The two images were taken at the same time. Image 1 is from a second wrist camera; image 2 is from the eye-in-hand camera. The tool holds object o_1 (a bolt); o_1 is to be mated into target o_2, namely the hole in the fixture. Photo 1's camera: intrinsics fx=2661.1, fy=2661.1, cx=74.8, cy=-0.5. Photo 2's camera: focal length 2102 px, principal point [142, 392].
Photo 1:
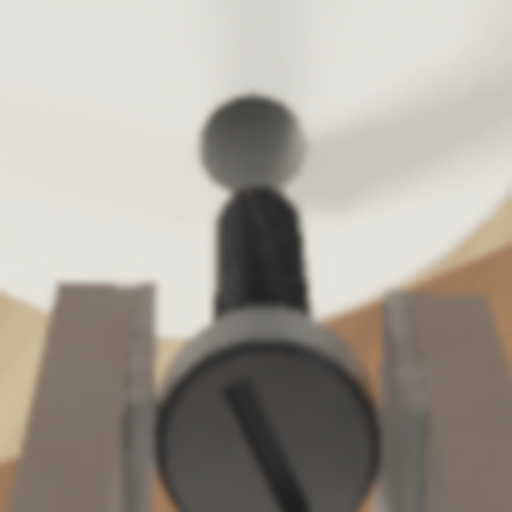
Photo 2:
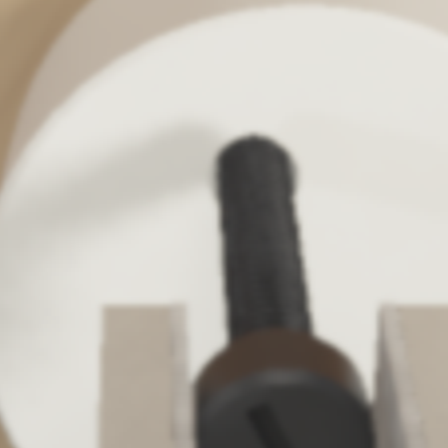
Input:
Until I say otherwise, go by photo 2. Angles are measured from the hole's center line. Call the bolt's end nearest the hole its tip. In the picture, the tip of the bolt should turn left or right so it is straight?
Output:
right

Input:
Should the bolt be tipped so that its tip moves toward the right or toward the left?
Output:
Its tip should move toward the right.

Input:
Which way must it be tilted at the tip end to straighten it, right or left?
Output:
right

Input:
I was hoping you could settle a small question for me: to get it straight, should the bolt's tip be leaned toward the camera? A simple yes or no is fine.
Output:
No

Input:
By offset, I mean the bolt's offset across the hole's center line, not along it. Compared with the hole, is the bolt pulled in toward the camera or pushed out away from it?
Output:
Pulled in

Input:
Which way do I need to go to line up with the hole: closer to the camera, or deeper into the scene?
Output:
Deeper into the scene.

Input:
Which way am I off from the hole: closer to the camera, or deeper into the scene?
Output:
Closer to the camera.
